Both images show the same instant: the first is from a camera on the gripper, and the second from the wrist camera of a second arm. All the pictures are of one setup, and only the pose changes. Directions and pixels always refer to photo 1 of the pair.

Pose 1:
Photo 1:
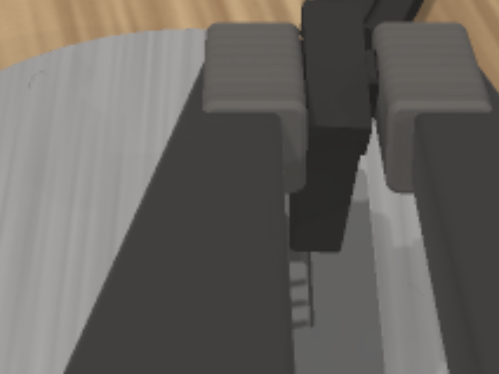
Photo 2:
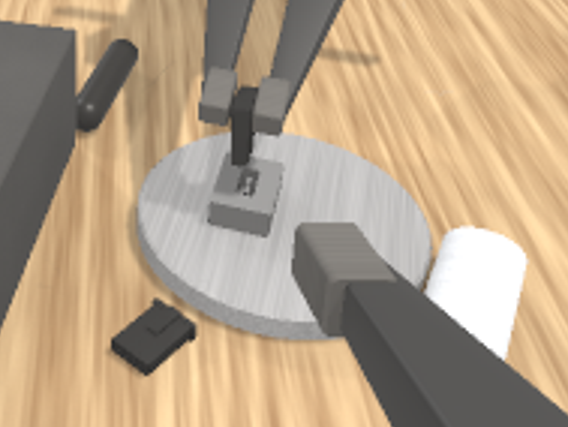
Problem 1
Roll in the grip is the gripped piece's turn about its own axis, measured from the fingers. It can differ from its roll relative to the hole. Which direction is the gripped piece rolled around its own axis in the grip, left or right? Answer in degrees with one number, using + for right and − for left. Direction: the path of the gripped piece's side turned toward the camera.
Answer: 0
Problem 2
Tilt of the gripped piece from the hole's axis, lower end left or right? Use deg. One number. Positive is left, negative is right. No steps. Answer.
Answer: 4
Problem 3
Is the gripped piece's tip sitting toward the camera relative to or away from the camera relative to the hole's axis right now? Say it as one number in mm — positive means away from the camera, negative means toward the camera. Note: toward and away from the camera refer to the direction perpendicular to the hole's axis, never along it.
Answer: 1.3
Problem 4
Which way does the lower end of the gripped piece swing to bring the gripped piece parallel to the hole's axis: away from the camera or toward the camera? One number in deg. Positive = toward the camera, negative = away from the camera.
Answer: 3

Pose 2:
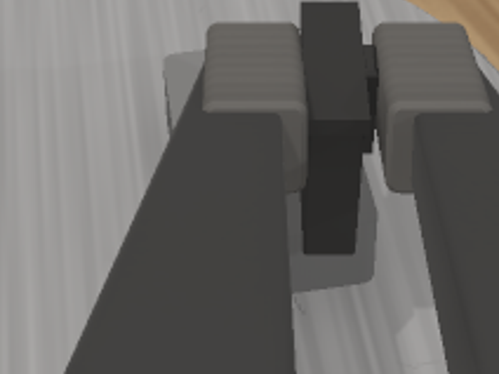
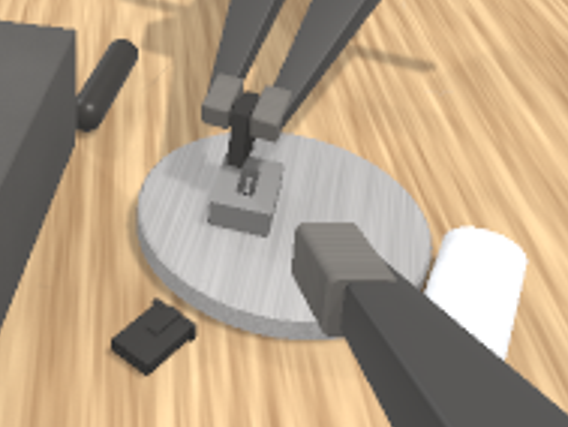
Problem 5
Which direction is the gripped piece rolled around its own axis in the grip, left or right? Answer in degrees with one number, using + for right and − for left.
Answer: 0
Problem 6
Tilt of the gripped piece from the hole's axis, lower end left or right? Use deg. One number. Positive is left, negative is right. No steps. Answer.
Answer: 1
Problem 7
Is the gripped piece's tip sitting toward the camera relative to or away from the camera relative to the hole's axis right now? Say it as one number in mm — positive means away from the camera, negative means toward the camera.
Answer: -9.7
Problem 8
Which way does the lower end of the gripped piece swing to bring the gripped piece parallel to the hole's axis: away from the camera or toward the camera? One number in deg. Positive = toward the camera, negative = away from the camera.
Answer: 2

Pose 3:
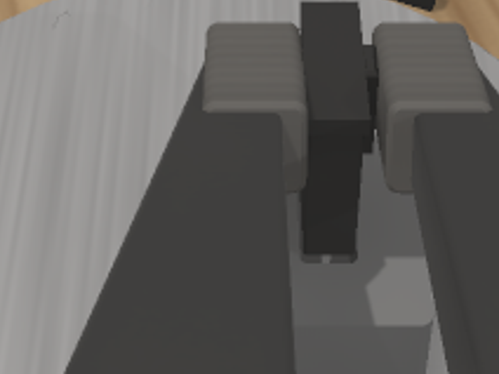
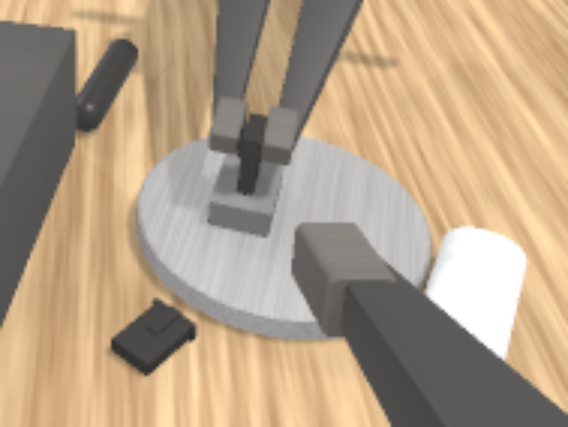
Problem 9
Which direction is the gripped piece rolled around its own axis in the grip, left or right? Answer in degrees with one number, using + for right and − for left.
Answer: 0
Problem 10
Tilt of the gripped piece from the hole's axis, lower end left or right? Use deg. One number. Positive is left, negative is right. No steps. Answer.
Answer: 0
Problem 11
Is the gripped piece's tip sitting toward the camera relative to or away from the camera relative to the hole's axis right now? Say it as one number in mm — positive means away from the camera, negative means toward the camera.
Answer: 0.0
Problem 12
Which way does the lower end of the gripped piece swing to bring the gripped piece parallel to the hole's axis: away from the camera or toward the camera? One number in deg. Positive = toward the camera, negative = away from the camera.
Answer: 0

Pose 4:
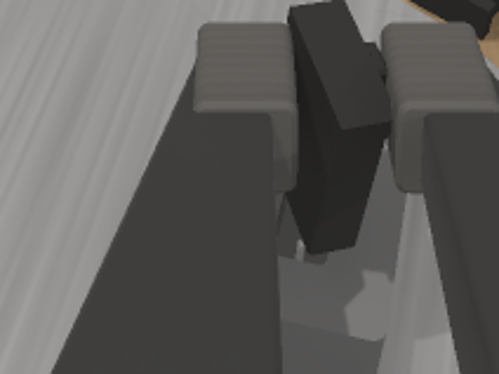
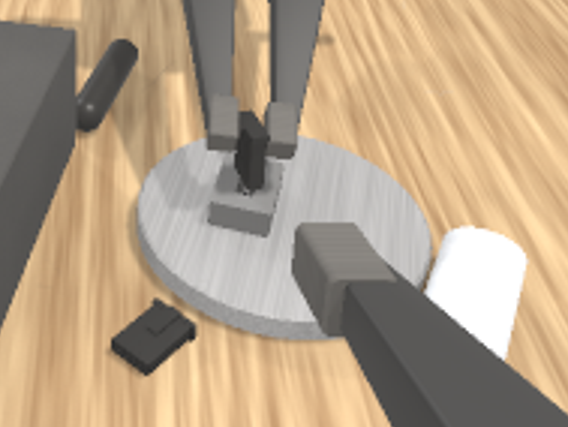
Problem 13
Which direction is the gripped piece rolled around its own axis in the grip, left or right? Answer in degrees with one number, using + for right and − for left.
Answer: 17
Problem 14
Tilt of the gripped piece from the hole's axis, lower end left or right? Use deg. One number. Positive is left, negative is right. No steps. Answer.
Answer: 3
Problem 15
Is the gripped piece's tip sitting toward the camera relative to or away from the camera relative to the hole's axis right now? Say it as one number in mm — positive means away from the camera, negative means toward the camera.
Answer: -0.2
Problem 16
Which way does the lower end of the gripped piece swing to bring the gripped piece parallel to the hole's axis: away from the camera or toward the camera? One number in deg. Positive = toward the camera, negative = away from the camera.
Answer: 1

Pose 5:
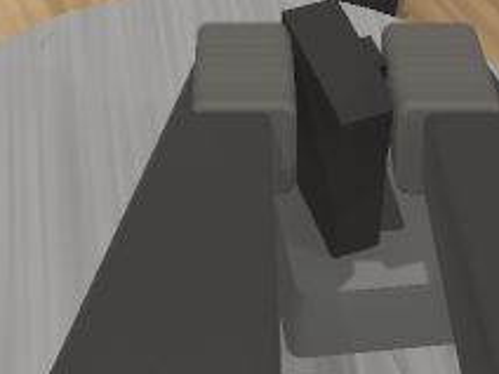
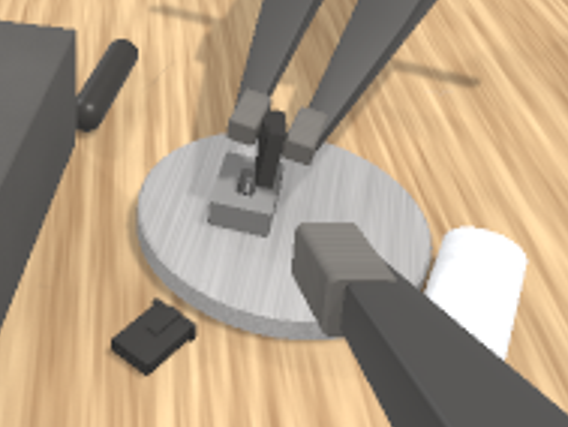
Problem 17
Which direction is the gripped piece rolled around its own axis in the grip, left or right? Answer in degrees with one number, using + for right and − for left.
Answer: 20
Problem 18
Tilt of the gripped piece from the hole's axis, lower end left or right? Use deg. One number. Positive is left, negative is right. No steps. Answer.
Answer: -2
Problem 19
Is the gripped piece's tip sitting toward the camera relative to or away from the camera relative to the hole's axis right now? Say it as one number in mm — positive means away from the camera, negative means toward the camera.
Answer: -4.3
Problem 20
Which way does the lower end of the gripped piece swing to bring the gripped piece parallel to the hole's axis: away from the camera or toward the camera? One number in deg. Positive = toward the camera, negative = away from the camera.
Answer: 6
